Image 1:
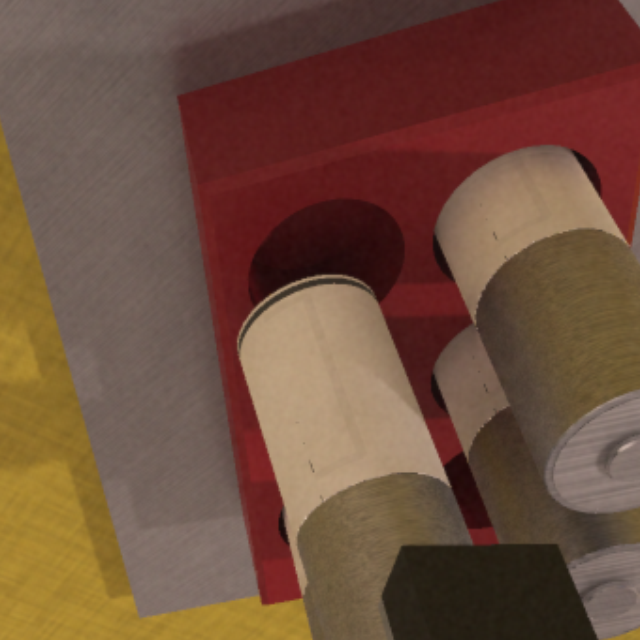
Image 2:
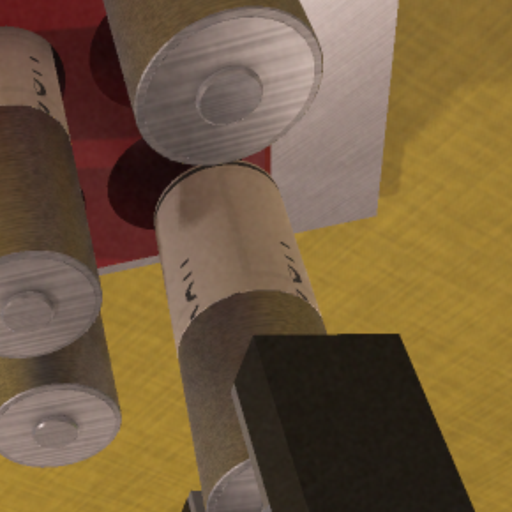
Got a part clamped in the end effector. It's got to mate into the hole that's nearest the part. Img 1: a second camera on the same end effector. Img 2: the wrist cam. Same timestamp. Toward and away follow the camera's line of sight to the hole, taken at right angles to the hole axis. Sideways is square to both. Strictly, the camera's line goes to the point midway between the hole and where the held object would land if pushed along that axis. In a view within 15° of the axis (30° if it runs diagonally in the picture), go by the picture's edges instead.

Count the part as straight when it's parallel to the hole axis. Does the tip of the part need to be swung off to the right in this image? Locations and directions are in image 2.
No.
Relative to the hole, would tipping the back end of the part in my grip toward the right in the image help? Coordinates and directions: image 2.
Yes
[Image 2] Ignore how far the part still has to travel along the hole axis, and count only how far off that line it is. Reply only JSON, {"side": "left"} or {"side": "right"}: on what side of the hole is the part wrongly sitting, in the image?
{"side": "right"}
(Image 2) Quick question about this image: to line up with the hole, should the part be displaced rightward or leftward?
It should be displaced leftward.
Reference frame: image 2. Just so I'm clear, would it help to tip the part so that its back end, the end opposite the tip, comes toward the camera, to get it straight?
No
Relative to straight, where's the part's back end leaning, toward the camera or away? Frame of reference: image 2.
It's leaning toward the camera.
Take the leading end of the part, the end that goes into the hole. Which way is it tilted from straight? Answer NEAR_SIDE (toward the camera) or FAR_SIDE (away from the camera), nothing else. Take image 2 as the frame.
FAR_SIDE
